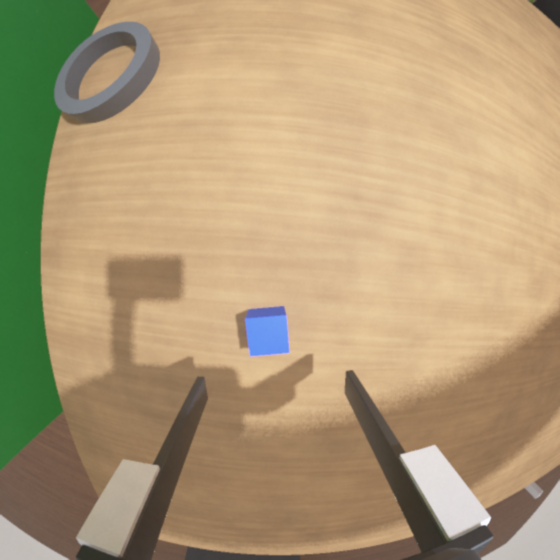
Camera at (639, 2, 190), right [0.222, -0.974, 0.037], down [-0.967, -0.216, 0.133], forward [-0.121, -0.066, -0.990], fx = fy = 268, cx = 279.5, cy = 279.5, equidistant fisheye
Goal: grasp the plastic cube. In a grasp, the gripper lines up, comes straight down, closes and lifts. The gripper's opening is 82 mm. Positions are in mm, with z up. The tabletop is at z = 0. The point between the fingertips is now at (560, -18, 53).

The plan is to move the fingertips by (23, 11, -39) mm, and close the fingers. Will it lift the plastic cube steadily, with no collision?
Yes.

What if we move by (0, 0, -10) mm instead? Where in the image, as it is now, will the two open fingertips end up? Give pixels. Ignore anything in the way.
(209, 380) and (340, 374)

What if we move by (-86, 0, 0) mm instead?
(196, 477) and (306, 477)

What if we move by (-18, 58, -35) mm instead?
(141, 364) and (246, 367)

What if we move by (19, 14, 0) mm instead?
(187, 355) and (332, 350)

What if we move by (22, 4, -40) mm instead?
(217, 332) and (334, 327)

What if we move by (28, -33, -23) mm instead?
(269, 344) and (390, 335)

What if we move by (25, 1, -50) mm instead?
(224, 325) and (335, 320)

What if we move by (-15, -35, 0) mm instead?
(259, 418) and (386, 406)
